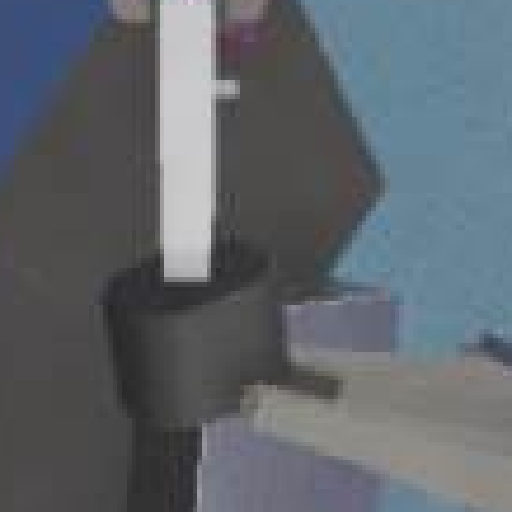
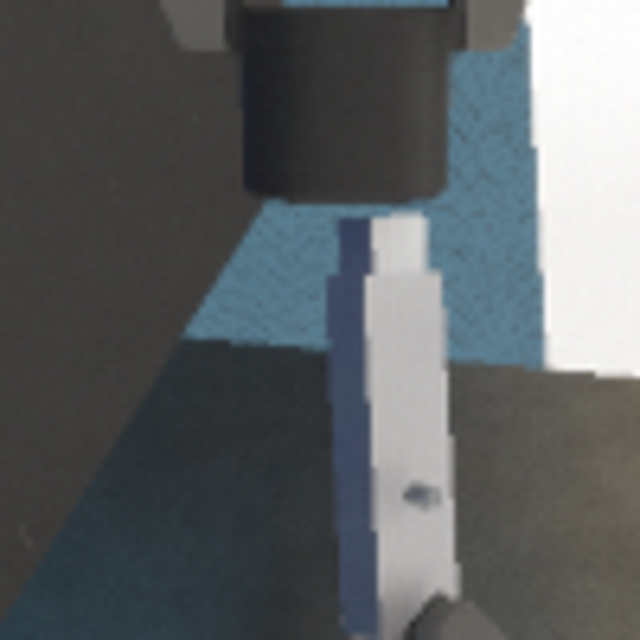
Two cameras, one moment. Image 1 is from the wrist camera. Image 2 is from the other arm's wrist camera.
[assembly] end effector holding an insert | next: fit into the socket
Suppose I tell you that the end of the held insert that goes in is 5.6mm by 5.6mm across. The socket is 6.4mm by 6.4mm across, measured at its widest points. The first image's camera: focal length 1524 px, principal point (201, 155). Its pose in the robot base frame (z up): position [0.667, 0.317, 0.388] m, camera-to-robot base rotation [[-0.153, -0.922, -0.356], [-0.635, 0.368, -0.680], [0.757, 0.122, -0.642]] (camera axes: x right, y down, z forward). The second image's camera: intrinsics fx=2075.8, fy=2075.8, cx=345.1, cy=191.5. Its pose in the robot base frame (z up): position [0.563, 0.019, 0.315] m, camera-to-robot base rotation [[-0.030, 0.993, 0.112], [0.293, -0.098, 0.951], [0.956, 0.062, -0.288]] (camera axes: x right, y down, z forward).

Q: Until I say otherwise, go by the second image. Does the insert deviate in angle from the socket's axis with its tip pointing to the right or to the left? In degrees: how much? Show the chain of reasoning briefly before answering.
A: Tip at (380, 216)
30 mm back along its center line: (397, 558)
If it were straight, that would be at (379, 549)
The difference has a component of 16.7 px to the right
At about 11.28 px/mm, that's 16.7 / 11.28 = 1.5 mm
Its rear end leans asin(1.5 / 30) = 3° that way, so its tip points to the left
Final answer: 3 degrees left
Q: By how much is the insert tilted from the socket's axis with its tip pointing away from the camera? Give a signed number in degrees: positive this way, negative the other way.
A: +7
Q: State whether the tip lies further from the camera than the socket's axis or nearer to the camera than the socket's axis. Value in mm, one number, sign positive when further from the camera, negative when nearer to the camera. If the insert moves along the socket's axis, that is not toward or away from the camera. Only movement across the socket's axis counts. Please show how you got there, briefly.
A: The second image: tip at (380, 216), socket at (341, 191)
The first image: tip at (186, 271), socket at (190, 273)
Let g be the gap along the axis, d the offset away from the second image's camera, and s the offset to the right in the second image
s ≈ 3.4 mm
In the second image it looks 2.2 mm out along the axis: 0.99 g - 0.1 d = 2.2
In the first image it looks -0.4 mm across the axis (right is positive): -0.87 d + 0.49 s = -0.4
Solving: g = 2.5 mm, d = 2.4 mm
Final answer: +2.4
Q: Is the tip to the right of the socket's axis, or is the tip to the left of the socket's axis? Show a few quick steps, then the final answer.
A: Tip at (380, 216), socket at (341, 191)
Gap along the axis ≈ 2.5 mm
Pushed straight in, it lands at (380, 188)
Its miss has a component of 38.7 px to the right
Scale that way ≈ 11.43 px/mm
Offset = 38.7 / 11.43 = 3.4 mm
Final answer: Right
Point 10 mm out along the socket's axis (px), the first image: (179, 203)
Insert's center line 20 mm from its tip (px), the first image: (187, 120)
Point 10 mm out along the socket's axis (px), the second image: (341, 305)
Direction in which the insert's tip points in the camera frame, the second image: [-0.05, -1.00, 0.03]
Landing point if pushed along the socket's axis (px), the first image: (189, 288)
